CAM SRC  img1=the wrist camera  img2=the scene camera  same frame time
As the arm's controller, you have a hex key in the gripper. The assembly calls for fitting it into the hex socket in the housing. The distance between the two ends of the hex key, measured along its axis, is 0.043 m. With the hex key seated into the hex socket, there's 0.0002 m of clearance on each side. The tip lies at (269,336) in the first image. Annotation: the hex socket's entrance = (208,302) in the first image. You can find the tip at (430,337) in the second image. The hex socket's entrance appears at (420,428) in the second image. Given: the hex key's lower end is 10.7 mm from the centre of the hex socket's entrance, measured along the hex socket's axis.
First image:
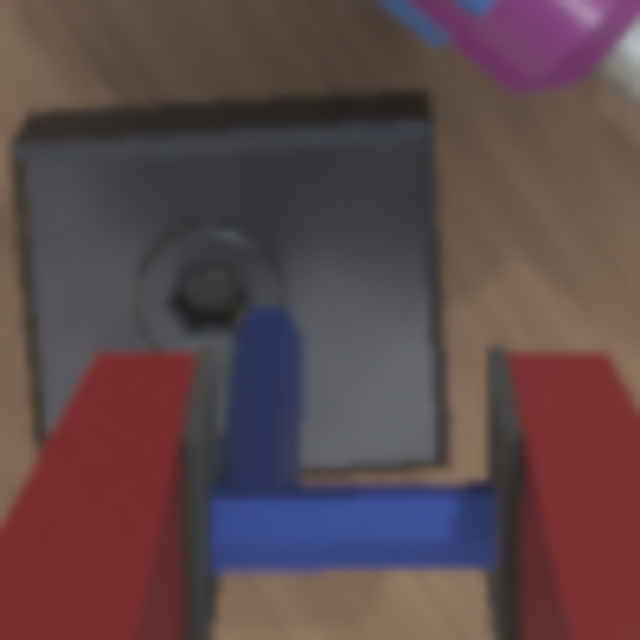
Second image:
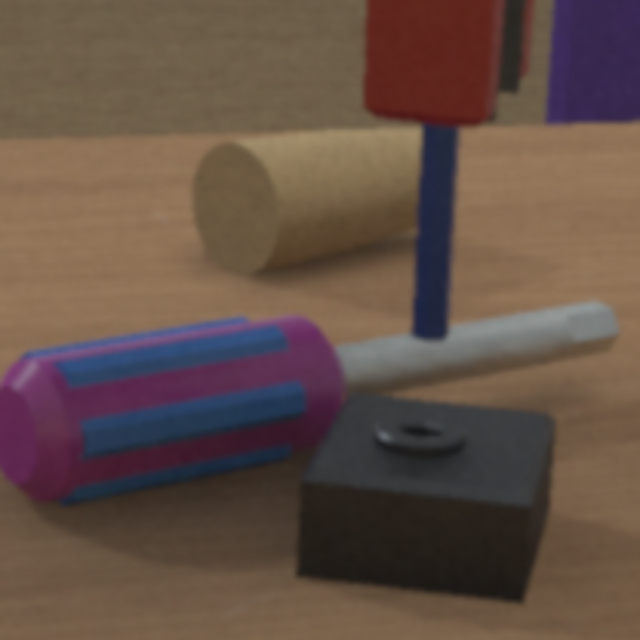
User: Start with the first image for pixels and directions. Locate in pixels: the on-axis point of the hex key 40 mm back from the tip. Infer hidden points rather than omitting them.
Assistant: (255,525)
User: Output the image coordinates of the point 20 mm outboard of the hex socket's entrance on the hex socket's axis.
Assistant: (193,381)
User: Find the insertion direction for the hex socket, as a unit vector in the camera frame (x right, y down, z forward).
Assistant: [-0.03, -0.18, 0.98]
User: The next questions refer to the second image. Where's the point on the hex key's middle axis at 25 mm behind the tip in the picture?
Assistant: (439,148)
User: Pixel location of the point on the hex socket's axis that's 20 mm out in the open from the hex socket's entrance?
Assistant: (430,278)
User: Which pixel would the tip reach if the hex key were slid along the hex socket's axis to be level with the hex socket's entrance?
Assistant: (425,416)
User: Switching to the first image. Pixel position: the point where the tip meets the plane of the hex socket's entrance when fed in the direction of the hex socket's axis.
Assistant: (273,296)
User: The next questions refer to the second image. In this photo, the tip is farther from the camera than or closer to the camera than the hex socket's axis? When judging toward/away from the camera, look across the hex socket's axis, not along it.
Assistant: farther
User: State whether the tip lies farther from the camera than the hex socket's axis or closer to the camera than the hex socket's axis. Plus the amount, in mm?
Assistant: farther, 5.1 mm
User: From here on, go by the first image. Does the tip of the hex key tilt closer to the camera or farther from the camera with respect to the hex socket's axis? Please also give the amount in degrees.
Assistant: farther, 0.7°
